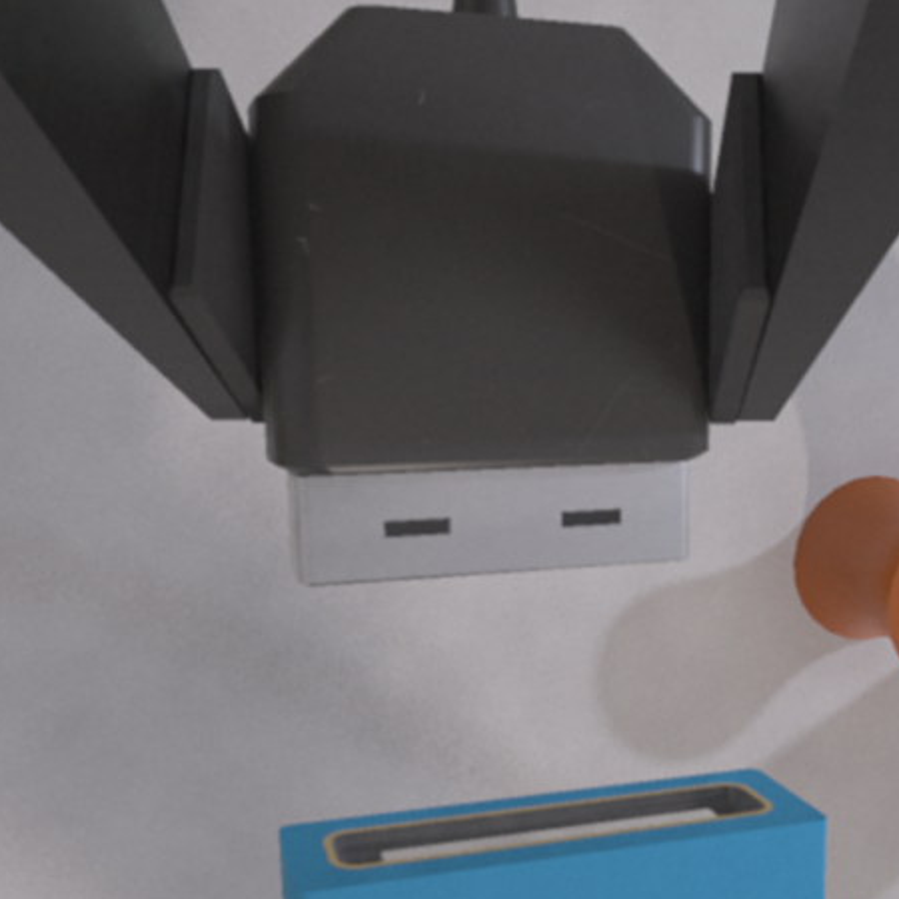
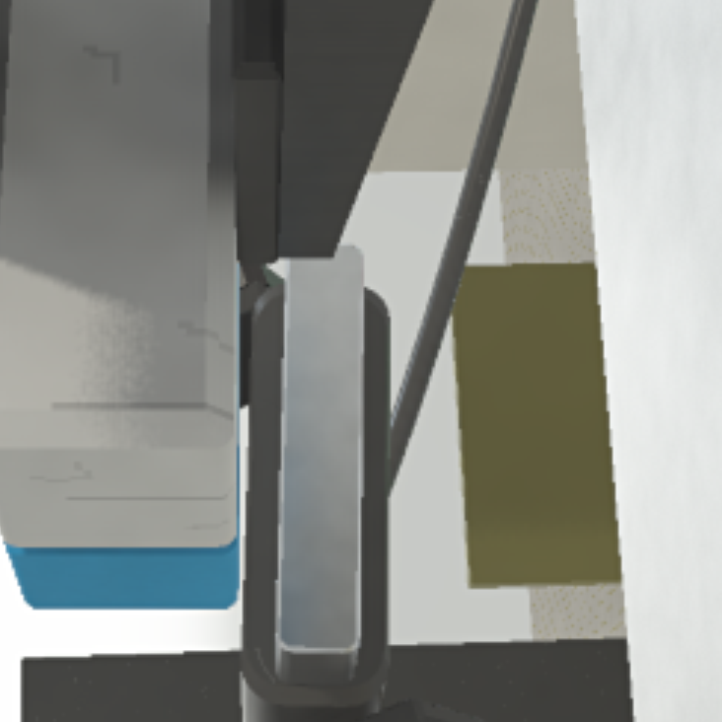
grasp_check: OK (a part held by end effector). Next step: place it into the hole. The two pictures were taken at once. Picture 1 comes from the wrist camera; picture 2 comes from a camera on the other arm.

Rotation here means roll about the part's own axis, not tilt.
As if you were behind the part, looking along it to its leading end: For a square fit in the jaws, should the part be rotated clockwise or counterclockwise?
Clockwise

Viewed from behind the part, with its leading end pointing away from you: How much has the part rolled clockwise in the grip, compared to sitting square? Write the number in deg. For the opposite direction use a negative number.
-20

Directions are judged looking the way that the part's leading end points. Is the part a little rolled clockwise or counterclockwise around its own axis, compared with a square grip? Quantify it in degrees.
Counterclockwise, 20°

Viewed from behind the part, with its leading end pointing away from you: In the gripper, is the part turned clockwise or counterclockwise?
Counterclockwise
